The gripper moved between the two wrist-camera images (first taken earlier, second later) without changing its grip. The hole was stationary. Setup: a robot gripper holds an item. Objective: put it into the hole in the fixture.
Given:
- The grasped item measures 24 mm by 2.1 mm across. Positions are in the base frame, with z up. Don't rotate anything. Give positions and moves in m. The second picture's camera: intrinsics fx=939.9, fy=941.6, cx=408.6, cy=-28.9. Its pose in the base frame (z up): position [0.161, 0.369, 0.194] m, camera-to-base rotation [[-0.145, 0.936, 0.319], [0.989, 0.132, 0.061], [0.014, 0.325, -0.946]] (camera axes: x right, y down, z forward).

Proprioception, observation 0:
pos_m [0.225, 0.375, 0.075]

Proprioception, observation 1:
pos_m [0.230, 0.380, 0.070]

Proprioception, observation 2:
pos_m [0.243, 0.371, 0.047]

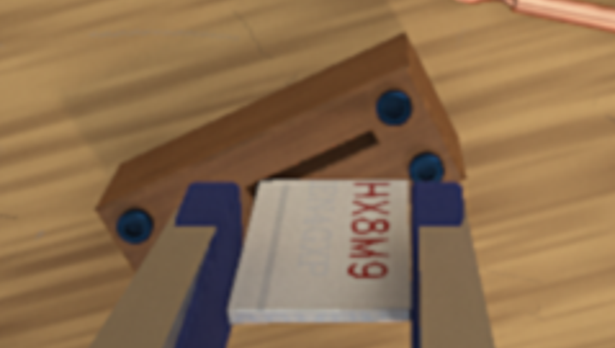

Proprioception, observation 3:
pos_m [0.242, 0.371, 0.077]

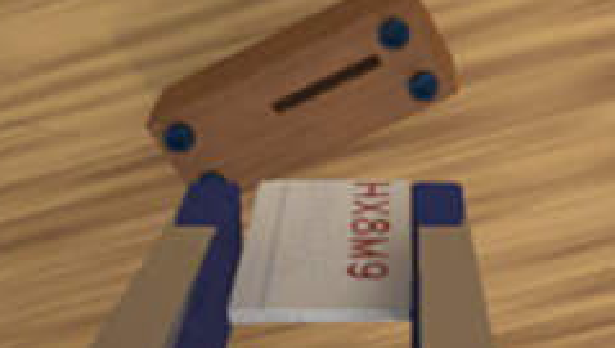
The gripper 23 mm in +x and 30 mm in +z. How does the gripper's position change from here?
[0.023, 0.000, 0.030]

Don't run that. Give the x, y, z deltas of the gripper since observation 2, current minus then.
[-0.001, 0.000, 0.030]
